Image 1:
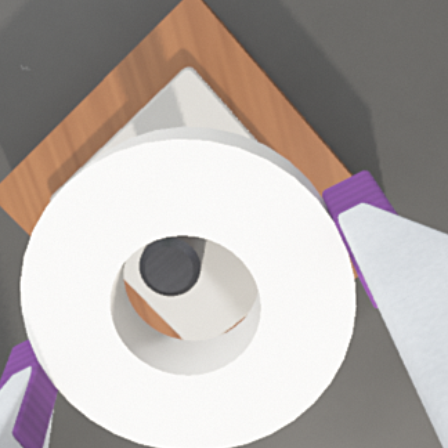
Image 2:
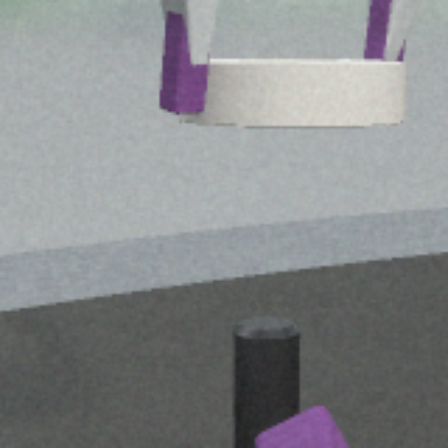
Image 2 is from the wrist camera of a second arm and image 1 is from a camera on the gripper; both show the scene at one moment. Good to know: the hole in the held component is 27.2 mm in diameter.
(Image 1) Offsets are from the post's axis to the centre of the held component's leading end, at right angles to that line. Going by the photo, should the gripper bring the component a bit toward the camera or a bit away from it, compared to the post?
A bit away from the camera, 18.4 mm.
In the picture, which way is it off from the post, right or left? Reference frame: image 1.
right
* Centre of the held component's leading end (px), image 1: (191, 278)
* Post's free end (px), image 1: (169, 269)
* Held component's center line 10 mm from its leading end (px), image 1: (187, 297)
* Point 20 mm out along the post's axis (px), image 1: (160, 296)
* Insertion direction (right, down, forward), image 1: [0.09, -0.34, 0.94]
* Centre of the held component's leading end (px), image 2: (290, 118)
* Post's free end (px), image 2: (266, 323)
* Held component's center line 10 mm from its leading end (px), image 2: (290, 80)
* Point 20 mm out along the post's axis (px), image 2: (266, 246)
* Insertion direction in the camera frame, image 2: [0.01, 0.92, 0.39]
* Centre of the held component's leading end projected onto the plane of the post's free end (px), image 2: (289, 306)
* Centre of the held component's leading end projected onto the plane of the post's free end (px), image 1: (205, 213)
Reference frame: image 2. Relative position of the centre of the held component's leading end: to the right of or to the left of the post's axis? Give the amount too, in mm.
6.1 mm right
